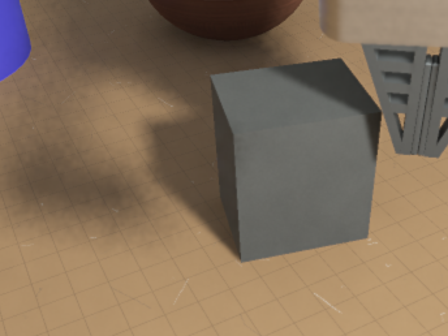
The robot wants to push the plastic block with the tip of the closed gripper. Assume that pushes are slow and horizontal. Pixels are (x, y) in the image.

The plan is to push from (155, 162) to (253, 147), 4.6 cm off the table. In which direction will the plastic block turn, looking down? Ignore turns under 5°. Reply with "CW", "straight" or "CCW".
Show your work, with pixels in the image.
In the image, it goes mostly right.
The center of mass is at (291, 159). Projected to the push's height, it's at (291, 123).
The push's line passes below the center of mass.
Pushing right, below the center of mass, turns it counterclockwise.
Answer: CCW
